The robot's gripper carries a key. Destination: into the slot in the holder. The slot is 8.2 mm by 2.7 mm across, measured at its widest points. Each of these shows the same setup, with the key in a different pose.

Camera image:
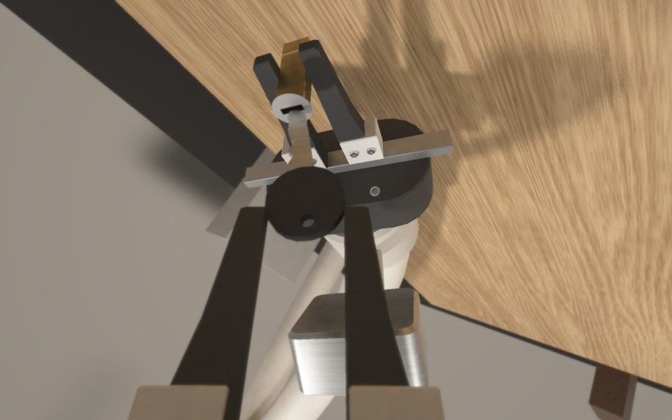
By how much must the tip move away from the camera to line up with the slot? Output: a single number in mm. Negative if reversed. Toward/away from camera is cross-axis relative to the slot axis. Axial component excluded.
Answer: -1

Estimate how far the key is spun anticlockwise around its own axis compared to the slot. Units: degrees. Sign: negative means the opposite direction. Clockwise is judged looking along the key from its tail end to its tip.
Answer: -11.0

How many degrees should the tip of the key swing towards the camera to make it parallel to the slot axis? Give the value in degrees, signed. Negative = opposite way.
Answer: 4.3

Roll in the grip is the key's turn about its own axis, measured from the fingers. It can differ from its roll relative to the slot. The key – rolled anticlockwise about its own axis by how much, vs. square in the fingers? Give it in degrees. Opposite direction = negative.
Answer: 6.3

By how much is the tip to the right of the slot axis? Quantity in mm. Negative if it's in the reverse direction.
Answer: 1

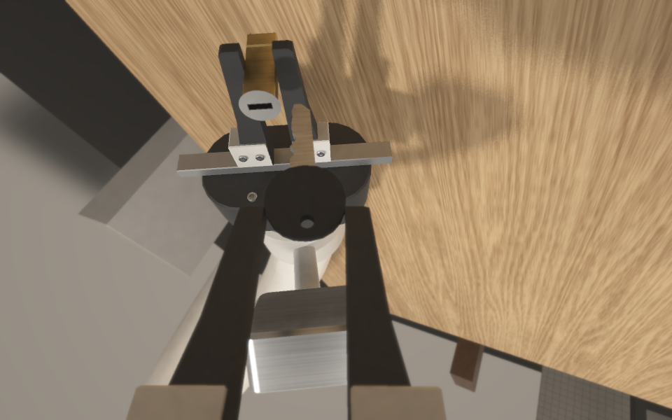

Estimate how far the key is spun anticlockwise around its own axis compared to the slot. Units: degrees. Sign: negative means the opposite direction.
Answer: -3.0

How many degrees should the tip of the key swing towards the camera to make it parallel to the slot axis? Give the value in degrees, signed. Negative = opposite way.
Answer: 0.6

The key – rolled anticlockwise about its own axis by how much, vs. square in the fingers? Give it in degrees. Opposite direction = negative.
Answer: -3.0

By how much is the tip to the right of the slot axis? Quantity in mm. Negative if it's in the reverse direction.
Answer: 13

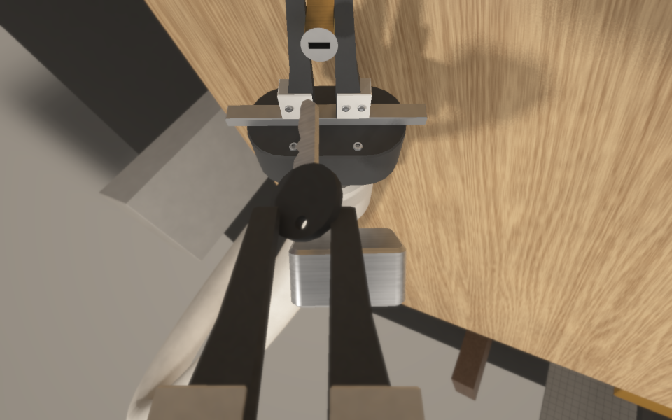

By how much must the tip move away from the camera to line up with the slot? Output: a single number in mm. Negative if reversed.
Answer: -1

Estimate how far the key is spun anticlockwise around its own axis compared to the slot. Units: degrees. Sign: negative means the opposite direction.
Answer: 28.9

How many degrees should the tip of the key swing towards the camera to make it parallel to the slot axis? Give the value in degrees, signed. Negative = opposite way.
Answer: -2.4

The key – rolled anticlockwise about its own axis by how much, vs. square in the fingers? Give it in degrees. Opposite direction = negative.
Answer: 28.9

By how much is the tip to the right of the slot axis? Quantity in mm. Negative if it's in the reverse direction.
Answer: -3

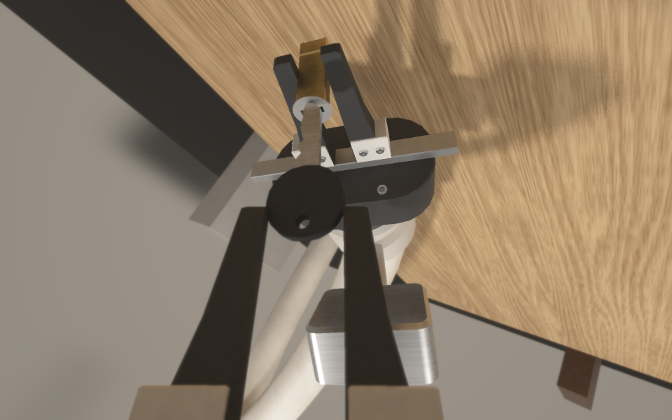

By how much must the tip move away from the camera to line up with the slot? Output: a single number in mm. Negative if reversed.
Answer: 4

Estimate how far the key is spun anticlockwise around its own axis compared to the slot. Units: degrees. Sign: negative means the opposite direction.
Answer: -1.3

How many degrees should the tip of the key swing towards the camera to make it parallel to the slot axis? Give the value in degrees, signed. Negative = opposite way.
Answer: 0.0

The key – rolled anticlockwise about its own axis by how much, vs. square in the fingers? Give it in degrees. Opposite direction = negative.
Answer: 12.7

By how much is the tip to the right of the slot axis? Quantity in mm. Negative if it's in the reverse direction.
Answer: -1

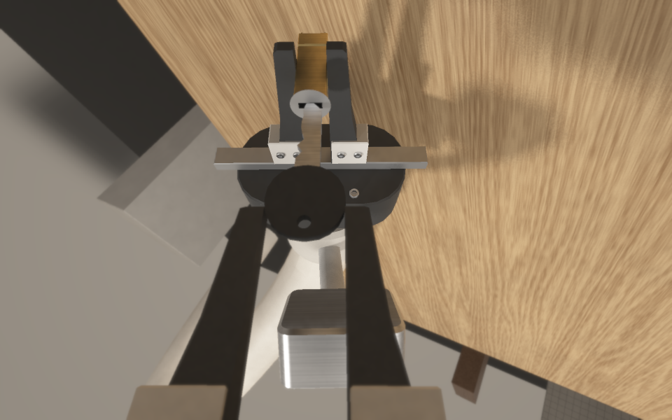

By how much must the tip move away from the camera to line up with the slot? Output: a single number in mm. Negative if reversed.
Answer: 0

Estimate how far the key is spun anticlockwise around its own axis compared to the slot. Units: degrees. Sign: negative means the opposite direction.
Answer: 0.0

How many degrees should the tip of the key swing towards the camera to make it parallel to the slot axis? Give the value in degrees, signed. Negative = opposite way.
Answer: 0.0

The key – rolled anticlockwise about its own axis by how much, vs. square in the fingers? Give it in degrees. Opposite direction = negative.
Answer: 0.0

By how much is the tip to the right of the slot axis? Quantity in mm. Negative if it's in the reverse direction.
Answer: 0

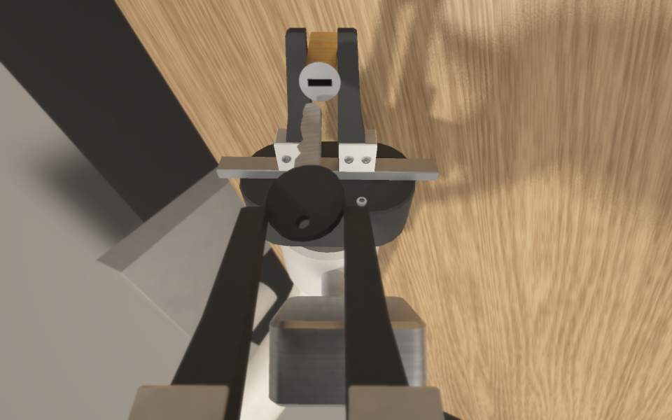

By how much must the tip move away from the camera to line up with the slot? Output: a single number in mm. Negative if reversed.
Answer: -6

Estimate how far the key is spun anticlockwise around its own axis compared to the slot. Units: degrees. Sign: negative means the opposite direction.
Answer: 11.1

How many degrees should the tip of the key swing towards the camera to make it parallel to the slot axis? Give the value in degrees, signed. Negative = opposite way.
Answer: -13.1

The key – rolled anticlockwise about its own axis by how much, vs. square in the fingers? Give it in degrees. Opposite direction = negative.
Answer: 11.1

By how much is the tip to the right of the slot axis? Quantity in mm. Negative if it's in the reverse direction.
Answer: -2

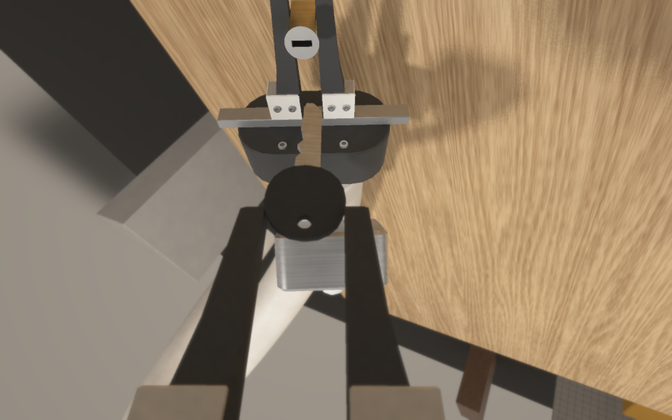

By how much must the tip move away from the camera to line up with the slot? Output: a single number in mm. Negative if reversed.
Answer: 2

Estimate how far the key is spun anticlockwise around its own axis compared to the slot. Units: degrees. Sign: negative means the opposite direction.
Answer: -6.1

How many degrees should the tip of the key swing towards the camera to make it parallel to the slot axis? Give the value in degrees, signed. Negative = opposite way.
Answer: -3.8

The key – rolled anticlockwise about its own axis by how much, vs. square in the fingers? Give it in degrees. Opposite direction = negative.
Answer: -5.9

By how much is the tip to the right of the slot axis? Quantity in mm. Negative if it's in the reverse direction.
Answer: 4

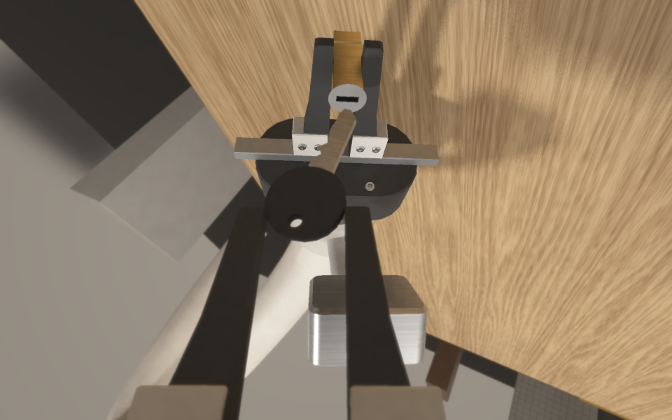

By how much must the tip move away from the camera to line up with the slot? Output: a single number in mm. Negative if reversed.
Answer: 4

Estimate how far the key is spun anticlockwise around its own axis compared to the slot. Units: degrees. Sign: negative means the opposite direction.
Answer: 9.3

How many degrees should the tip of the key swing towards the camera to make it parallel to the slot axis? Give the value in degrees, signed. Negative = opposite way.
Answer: 1.5

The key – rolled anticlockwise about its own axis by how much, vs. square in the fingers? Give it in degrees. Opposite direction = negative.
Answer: 5.1

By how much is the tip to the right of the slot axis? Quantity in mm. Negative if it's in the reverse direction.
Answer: 0
